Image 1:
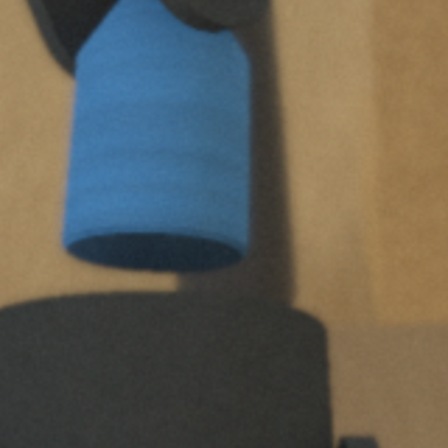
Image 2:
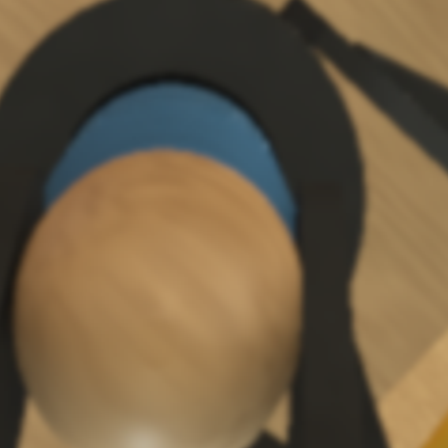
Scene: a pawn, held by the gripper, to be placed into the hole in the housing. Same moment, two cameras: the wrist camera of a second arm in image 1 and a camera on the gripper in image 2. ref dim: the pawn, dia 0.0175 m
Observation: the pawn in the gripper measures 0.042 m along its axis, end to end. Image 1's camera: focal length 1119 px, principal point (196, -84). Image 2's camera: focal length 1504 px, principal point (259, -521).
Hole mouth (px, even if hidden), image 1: (151, 329)
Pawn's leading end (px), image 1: (154, 254)
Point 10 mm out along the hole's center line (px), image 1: (153, 219)
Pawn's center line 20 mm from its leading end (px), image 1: (163, 55)
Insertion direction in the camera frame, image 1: [0.00, 0.86, -0.52]
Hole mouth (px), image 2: (169, 195)
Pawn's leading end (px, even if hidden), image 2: (168, 210)
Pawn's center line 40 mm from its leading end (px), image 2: (157, 335)
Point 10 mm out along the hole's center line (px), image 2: (162, 216)
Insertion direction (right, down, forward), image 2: [-0.01, 0.30, 0.96]
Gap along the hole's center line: 6.6 mm
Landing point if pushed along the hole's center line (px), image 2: (172, 196)
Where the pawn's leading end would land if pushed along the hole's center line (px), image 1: (153, 328)

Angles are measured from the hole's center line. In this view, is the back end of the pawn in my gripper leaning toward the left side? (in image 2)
No

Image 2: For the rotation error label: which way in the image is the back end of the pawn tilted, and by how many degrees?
Right, 2.1°

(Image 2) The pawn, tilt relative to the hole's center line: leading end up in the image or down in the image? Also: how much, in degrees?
Down, 0.4 degrees

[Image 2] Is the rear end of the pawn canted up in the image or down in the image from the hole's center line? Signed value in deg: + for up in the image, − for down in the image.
0.4

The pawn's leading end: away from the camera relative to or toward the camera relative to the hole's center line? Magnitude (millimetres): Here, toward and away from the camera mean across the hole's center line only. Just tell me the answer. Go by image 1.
Toward, 0.2 mm

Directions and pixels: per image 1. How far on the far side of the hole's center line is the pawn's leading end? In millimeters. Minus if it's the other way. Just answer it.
-0.2

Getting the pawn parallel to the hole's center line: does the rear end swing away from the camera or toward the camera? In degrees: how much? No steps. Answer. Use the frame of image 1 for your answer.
Away, 1.4 degrees

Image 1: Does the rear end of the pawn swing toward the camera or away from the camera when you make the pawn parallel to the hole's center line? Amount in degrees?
Away, 1.4 degrees
